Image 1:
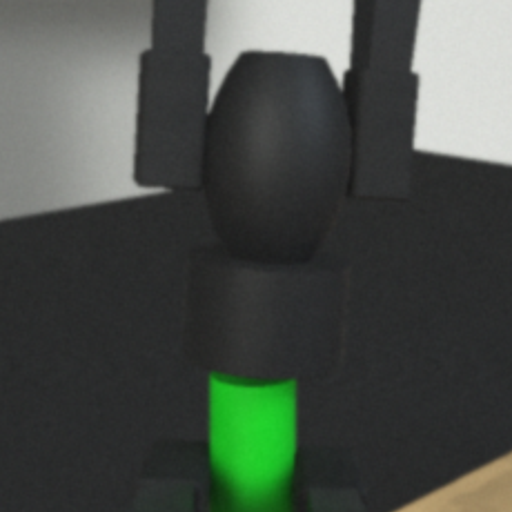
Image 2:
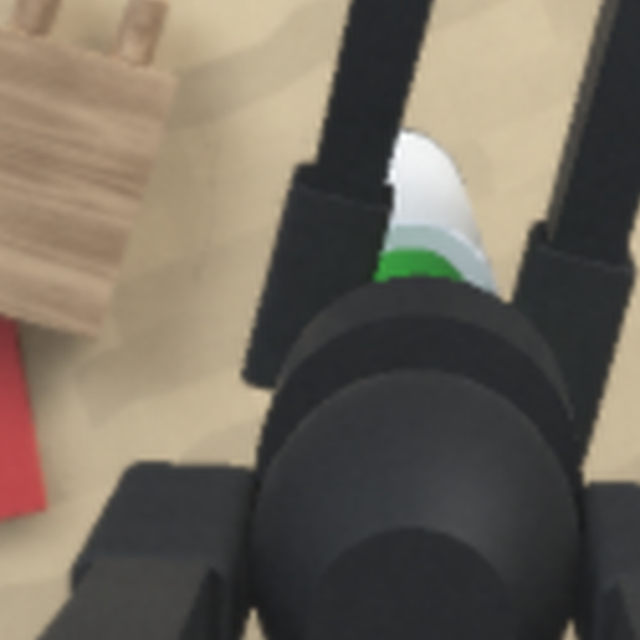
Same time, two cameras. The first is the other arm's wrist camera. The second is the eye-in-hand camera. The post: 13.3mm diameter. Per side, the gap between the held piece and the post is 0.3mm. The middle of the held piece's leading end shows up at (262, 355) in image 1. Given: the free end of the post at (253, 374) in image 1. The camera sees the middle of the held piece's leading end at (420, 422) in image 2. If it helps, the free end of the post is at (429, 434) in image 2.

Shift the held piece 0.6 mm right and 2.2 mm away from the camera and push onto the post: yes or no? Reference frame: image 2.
No. Swing the held piece's back end 3° right, pivoting on its leading end. Then make that move, and push it straight on.
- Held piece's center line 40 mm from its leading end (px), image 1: (280, 95)
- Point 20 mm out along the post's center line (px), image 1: (254, 247)
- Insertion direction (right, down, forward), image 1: [-0.01, 1.00, 0.09]
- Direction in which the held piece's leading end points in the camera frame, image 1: [-0.07, 0.99, 0.10]
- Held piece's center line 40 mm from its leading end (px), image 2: (413, 597)
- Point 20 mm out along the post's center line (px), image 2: (441, 514)
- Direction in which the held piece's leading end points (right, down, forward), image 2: [0.00, -0.01, 1.00]
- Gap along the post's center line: 3.6 mm
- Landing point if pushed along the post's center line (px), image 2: (419, 410)
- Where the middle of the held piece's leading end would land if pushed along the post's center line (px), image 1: (261, 377)
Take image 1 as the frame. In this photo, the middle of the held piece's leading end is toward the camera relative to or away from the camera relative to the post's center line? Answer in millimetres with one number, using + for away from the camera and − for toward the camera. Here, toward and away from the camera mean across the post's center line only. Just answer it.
-1.8
